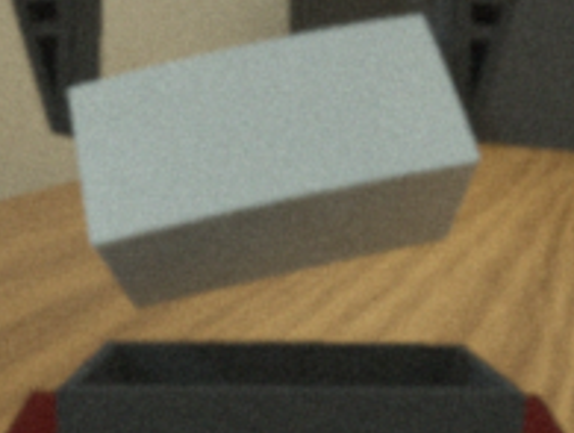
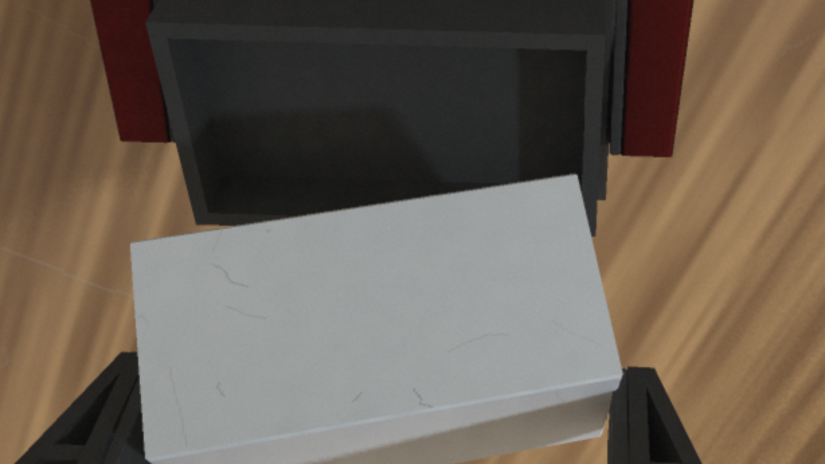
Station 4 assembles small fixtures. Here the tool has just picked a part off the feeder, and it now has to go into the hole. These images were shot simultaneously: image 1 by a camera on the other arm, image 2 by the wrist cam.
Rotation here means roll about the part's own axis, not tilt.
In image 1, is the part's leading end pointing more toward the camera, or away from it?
toward
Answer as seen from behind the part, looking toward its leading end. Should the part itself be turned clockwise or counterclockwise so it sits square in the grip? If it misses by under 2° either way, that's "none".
counterclockwise
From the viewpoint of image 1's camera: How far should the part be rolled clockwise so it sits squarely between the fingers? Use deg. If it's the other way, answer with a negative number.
3
